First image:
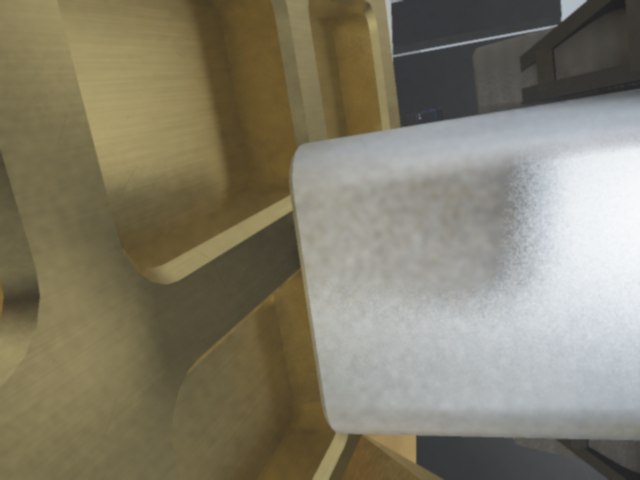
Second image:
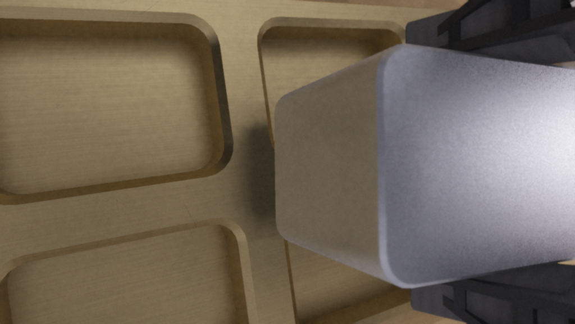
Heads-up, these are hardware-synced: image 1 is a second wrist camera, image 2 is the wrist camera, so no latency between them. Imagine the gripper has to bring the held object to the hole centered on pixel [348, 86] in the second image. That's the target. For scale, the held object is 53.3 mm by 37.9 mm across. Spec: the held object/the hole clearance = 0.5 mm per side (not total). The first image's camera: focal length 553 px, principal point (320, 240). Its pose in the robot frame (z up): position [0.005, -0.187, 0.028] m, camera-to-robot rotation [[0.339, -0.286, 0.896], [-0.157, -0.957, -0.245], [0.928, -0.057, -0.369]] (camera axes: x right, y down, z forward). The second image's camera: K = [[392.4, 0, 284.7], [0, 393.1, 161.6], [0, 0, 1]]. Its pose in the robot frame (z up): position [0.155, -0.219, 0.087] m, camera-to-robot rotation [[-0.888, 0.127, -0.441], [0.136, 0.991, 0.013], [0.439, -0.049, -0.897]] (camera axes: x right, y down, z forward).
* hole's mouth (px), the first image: (289, 414)
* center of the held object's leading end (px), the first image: (359, 259)
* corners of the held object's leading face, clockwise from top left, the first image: (283, 151), (378, 147), (401, 319), (327, 443)
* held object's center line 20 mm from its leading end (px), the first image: (485, 248)
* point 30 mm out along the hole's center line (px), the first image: (469, 426)
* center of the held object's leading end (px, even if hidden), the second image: (364, 166)
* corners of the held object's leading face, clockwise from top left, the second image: (275, 93), (435, 104), (437, 225), (277, 241)
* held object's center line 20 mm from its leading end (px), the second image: (415, 165)
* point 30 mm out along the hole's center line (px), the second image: (419, 59)
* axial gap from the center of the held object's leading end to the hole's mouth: 0.0137 m
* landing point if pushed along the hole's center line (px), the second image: (336, 167)
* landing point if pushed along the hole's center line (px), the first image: (284, 263)

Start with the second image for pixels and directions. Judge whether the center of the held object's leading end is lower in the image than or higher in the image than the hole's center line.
lower

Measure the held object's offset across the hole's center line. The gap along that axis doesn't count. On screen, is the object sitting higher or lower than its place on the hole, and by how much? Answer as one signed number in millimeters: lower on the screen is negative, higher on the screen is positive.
-23.5 mm

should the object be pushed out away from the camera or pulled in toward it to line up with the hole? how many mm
pushed out away from the camera, 10.7 mm

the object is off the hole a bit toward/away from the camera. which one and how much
toward, 10.7 mm

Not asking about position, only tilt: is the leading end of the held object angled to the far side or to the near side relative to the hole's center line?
far side

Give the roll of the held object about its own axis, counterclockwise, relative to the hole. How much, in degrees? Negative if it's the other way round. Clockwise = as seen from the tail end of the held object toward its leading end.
-7

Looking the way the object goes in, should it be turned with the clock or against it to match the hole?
Against it

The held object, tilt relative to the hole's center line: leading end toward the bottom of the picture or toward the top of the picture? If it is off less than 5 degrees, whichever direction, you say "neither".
neither

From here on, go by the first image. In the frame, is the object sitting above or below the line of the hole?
Above

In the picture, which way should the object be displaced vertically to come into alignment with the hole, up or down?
Down

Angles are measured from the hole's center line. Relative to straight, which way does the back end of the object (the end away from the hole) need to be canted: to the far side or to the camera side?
Camera side

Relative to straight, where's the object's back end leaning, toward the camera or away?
It's leaning away from the camera.
